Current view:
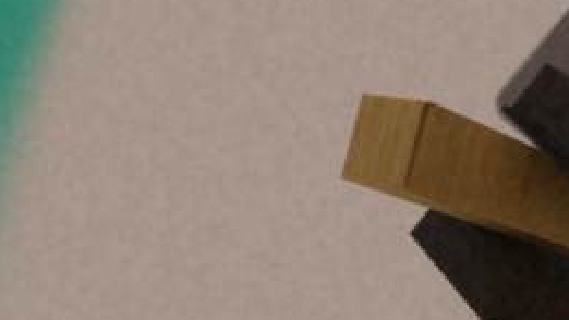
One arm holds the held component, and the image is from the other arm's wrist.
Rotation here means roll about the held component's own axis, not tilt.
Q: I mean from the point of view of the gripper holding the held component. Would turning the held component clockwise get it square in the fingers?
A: No
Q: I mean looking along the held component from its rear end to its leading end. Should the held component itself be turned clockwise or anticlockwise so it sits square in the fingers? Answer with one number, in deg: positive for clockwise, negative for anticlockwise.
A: -31
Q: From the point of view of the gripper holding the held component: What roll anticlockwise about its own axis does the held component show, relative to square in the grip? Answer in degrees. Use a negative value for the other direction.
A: -31
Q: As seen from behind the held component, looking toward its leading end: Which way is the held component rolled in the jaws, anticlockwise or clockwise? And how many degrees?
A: Clockwise, 31 deg
